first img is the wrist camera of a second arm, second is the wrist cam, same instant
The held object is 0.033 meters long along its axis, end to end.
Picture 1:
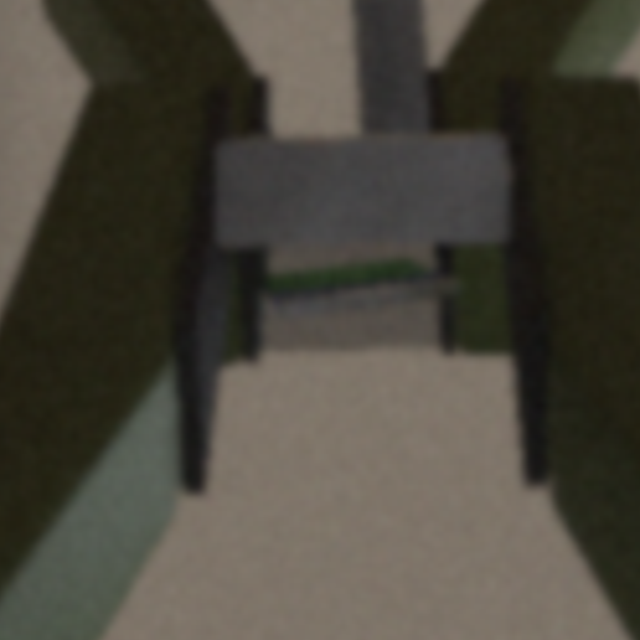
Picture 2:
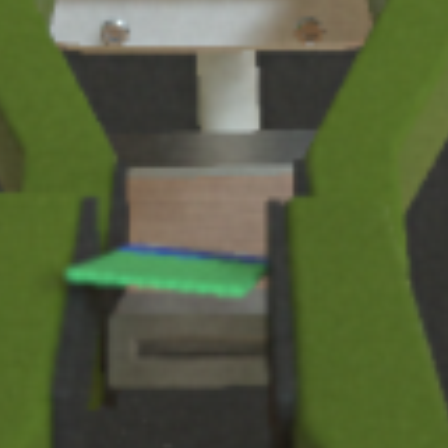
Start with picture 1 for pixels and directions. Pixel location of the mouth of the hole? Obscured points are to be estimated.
(369, 179)
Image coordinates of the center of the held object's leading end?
(370, 300)
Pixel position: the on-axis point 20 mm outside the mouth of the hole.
(374, 171)
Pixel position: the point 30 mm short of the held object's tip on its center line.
(338, 271)
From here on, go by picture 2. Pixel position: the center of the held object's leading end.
(207, 253)
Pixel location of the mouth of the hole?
(209, 349)
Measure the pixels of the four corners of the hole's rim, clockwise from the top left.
(135, 341), (284, 340), (284, 357), (134, 358)
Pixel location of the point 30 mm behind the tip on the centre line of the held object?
(160, 280)
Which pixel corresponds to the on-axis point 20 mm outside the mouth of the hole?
(208, 380)
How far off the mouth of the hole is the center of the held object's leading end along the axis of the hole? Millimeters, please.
Can't tell exactly from this far: about 0 to 11 mm. A closer look would settle it.
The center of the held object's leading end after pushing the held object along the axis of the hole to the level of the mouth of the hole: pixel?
(207, 253)
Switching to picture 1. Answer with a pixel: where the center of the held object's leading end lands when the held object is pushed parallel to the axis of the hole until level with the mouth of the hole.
(370, 301)
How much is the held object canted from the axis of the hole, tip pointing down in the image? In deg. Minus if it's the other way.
0
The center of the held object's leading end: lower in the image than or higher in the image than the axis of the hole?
Lower
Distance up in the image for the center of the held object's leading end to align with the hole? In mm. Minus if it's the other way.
9
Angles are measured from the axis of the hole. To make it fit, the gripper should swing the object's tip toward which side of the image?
Left
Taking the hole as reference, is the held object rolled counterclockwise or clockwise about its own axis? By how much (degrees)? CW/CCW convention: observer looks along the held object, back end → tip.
Clockwise, 5 deg
